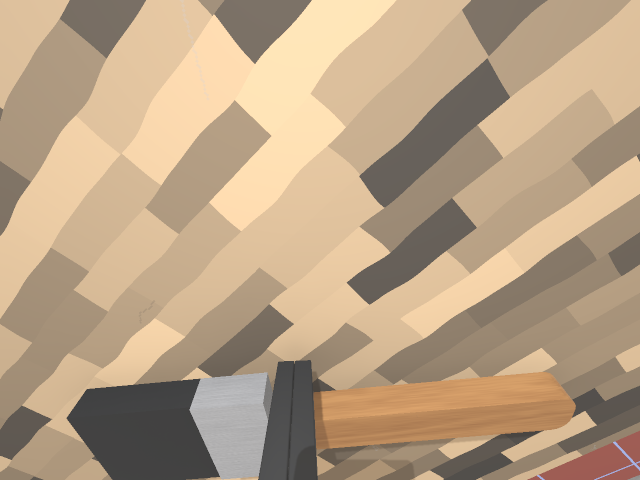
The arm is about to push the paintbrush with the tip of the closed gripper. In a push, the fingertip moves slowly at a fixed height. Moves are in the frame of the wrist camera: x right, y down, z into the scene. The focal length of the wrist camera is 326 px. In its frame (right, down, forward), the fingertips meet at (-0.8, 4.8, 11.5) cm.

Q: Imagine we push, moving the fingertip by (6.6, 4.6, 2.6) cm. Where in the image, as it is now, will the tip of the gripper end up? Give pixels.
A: (452, 457)

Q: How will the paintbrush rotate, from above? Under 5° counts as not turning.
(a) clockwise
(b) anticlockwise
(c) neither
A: a

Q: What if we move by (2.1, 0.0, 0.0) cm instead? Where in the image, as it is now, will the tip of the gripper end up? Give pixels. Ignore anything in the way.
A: (354, 376)
